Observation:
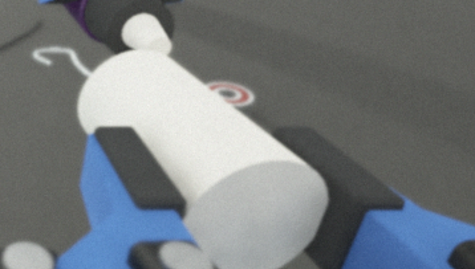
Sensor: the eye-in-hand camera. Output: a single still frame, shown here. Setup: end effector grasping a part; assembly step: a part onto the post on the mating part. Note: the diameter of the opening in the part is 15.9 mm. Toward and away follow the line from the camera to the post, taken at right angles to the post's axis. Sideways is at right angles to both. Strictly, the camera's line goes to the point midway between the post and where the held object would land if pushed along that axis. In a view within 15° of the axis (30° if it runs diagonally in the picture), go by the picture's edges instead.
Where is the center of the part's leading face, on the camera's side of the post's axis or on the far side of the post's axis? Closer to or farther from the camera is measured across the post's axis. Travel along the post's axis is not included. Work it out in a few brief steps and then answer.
Leading end at [130, 98], post at [159, 48]
Gap along the axis ≈ 3.2 mm
Pushed straight on, it lands at [123, 90]
Its miss has a component of 11.1 px away from the camera
Scale that way ≈ 4.69 px/mm
Offset = 11.1 / 4.69 = 2.4 mm
Answer: far side
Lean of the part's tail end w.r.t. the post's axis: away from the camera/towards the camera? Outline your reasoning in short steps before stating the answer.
If it were straight, the part would be seen about 37° from end-on
It's seen about 40° from end-on
Its tail end leans 40 - 37 = 3° away from the camera, so its leading end points towards the camera
Answer: away
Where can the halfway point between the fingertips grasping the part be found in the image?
[194, 161]
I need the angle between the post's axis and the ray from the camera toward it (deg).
34°
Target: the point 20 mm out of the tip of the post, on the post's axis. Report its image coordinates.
[219, 103]
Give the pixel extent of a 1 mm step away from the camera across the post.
4.8
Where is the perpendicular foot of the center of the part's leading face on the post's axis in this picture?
[167, 55]
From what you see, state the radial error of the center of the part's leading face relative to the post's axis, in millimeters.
9.9 mm
